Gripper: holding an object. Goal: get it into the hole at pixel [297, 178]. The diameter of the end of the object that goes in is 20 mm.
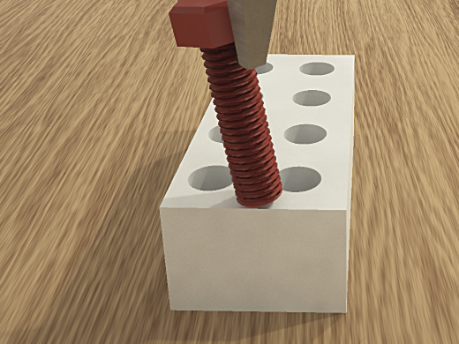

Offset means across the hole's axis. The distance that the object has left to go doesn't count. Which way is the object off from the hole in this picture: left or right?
left
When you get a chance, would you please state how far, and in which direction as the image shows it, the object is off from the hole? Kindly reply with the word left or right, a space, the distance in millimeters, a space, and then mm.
left 16.0 mm
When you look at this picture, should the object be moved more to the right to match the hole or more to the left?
right
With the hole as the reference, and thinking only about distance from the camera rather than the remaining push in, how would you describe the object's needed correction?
Further from the camera
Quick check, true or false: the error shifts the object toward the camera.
True
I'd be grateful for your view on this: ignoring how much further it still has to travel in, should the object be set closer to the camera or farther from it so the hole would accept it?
farther
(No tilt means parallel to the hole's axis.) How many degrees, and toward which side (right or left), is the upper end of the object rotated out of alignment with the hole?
9° to the left
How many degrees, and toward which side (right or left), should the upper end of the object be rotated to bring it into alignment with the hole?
9° to the right
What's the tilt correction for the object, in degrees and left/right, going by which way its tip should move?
9° left
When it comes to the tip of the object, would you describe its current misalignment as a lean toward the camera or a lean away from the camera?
Toward
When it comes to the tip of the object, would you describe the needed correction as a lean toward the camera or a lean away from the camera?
Away
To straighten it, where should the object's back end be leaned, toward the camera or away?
It should be leaned toward the camera.
